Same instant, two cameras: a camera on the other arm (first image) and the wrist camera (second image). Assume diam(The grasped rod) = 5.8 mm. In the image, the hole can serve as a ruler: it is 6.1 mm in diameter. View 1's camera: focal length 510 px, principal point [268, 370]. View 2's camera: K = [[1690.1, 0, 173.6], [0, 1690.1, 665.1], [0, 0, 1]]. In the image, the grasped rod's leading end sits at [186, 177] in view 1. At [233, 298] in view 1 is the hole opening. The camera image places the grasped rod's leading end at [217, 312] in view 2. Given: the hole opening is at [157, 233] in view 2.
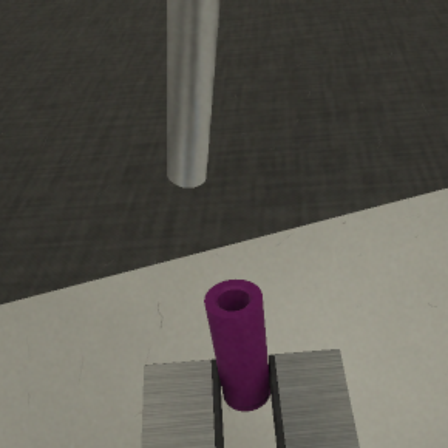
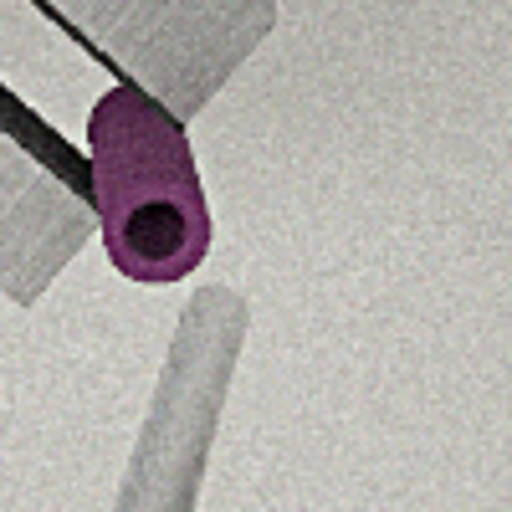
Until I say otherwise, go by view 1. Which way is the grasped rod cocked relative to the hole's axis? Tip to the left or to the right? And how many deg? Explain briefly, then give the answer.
Tip at [186, 177]
20 mm back along its center line: [192, 32]
If it were straight, that would be at [156, 19]
The difference has a component of 33.4 px to the right
At about 8.56 px/mm, that's 33.4 / 8.56 = 3.9 mm
Its rear end leans asin(3.9 / 20) = 11° that way, so its tip points to the left
=> 11° left

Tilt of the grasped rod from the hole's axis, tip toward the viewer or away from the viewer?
Away

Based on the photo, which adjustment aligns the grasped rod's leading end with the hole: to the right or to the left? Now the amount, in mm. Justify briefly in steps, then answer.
Tip at [186, 177], hole at [233, 298]
Gap along the axis ≈ 24.0 mm
Pushed straight in, it lands at [209, 299]
Its miss has a component of 23.4 px to the left
Scale that way ≈ 5.44 px/mm
Offset = 23.4 / 5.44 = 4.3 mm
=> 4.3 mm right
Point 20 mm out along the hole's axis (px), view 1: [219, 199]
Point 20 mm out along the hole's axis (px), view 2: [177, 325]
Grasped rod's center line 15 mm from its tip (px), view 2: [187, 402]
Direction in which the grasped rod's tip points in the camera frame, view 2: [0.18, -0.64, 0.75]
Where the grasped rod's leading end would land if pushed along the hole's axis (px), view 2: [188, 202]

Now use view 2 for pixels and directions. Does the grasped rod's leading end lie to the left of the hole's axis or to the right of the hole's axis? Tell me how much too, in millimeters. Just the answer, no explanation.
3.7 mm right

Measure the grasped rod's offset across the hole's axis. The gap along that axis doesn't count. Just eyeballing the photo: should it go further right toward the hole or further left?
It should go further left.
